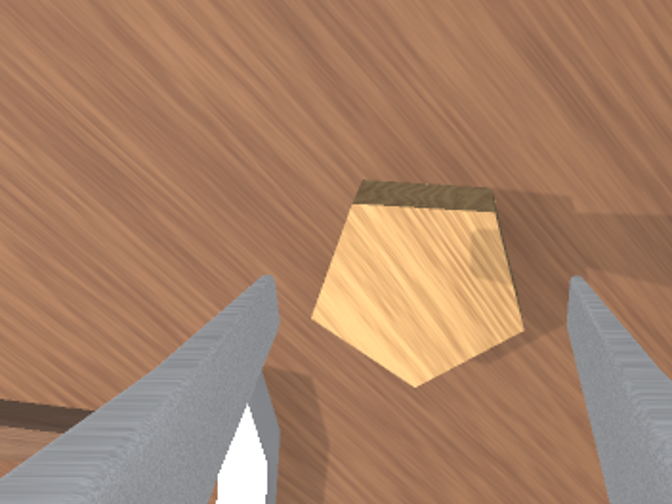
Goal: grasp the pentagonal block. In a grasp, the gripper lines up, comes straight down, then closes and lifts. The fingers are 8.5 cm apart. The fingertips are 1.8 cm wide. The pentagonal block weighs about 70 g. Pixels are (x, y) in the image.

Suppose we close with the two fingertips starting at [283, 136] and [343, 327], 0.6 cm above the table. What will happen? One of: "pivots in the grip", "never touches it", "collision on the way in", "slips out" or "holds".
collision on the way in
